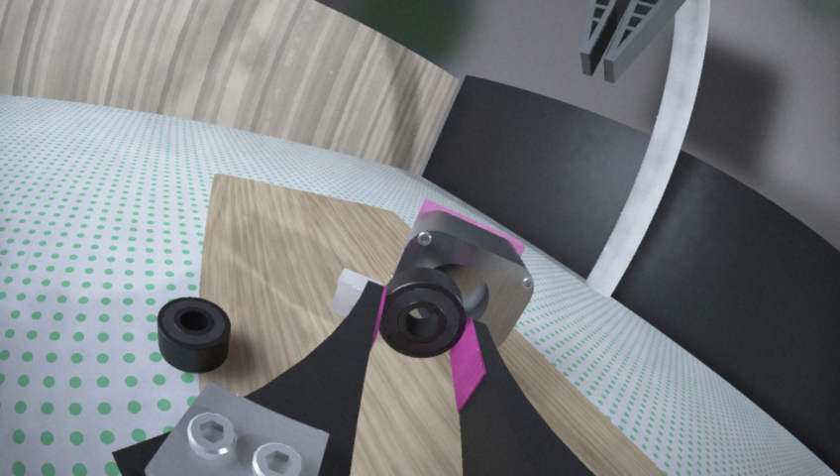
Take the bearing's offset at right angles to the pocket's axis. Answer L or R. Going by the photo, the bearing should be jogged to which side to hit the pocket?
R
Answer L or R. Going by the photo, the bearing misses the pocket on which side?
L
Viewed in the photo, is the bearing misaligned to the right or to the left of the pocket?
Left
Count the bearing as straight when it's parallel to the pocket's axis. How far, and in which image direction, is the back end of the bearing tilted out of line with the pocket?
4.4° to the right
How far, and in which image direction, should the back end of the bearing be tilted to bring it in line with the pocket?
4.4° to the left
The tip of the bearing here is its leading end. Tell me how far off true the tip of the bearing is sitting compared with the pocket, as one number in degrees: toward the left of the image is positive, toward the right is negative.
4.4°
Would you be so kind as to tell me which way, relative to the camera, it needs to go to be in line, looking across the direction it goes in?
Away from the camera
